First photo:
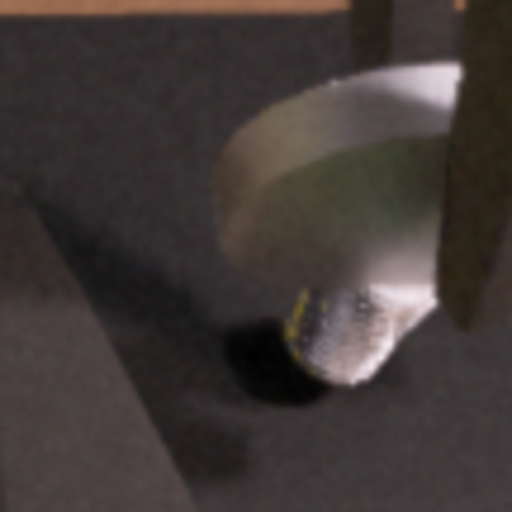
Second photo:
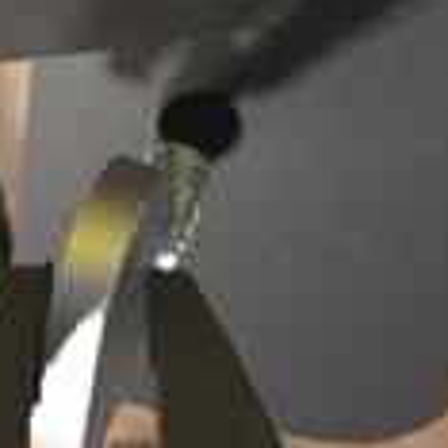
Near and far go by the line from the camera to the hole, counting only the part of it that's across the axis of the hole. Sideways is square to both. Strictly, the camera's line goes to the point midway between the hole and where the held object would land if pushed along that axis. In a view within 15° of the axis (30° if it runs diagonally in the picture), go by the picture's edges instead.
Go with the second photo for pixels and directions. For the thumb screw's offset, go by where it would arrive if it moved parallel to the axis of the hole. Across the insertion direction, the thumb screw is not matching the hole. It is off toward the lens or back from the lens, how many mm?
Back from the lens, 3.4 mm.
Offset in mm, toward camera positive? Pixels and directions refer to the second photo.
-3.4 mm
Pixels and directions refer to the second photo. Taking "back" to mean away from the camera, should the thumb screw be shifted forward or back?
forward
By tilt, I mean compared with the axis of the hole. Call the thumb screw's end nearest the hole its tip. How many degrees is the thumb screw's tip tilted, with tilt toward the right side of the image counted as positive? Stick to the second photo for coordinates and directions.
11°
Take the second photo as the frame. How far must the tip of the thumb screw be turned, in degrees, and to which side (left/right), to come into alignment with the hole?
11 degrees, left
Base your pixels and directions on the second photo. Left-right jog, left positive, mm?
-2.1 mm
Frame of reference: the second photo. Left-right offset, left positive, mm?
2.1 mm
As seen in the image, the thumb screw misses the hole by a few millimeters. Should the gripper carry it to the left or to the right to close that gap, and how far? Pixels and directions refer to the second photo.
To the right, 2.1 mm
